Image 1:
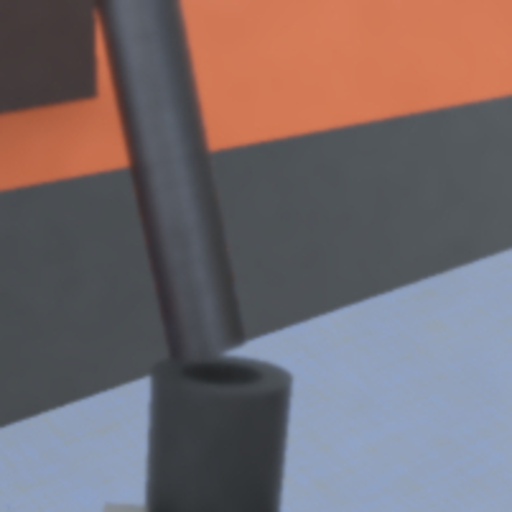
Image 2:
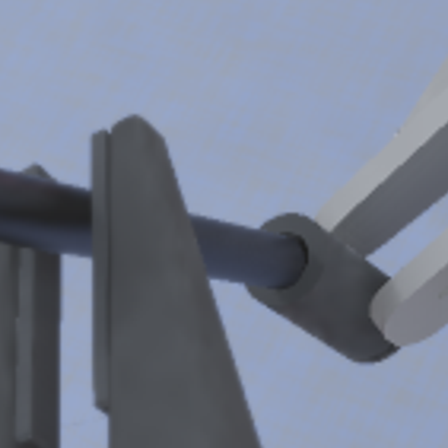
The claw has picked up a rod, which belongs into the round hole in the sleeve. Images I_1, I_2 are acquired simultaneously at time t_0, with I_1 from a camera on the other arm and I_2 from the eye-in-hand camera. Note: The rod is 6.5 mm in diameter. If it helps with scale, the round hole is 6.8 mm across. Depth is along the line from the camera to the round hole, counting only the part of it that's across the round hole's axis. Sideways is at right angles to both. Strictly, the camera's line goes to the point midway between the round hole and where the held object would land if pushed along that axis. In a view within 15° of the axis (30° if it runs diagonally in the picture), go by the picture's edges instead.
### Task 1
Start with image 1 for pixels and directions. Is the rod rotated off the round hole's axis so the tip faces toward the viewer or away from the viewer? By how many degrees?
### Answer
toward, 5 degrees
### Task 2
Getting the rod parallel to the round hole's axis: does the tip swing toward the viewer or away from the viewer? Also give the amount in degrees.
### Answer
away, 5 degrees
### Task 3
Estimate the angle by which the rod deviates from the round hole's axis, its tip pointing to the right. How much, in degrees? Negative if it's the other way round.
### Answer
15
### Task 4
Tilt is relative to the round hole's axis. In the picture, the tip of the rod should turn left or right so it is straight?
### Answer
left
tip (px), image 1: [207, 349]
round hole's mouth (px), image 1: [221, 373]
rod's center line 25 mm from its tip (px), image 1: [142, 26]
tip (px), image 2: [279, 262]
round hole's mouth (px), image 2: [283, 259]
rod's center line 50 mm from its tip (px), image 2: [49, 215]
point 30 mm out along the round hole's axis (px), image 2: [143, 162]
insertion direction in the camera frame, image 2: [0.58, 0.42, 0.70]
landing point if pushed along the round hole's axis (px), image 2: [287, 267]
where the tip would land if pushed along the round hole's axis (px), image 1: [206, 372]
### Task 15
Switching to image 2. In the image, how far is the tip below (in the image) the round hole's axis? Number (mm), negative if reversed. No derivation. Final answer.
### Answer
0.6
